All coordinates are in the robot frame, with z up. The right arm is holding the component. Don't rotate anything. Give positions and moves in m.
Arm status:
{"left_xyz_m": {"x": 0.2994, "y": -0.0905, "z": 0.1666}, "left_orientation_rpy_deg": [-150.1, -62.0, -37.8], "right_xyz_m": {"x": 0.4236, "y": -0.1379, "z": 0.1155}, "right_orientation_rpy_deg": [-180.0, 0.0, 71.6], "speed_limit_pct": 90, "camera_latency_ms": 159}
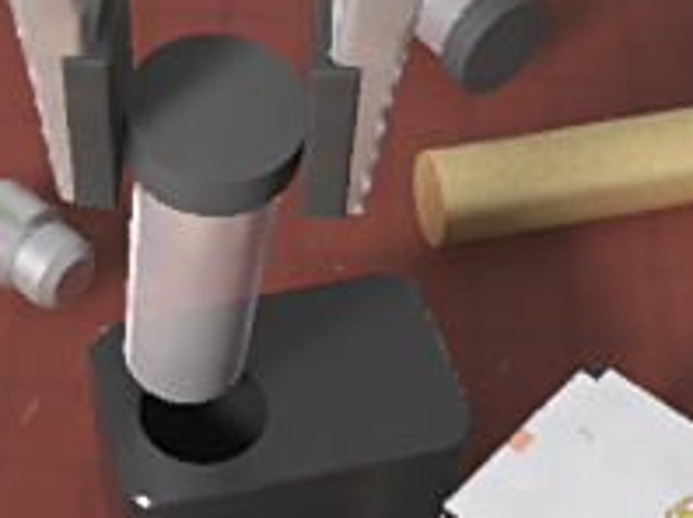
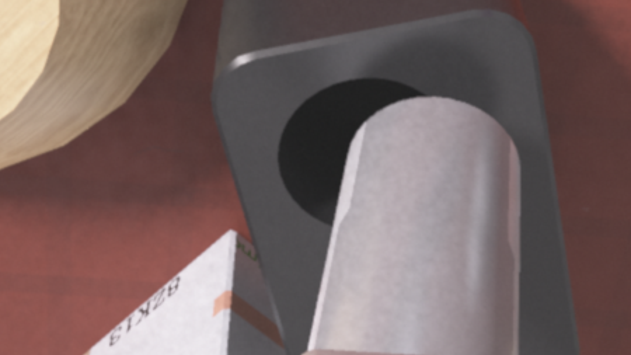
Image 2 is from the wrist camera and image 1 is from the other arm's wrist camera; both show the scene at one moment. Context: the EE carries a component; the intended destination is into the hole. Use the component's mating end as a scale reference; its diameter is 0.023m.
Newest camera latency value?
159 ms

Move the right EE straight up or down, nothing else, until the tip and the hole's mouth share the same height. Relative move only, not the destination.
{"x": 0.0000, "y": 0.0000, "z": -0.0077}

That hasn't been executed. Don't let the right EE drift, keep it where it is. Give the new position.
{"x": 0.4236, "y": -0.1379, "z": 0.1155}
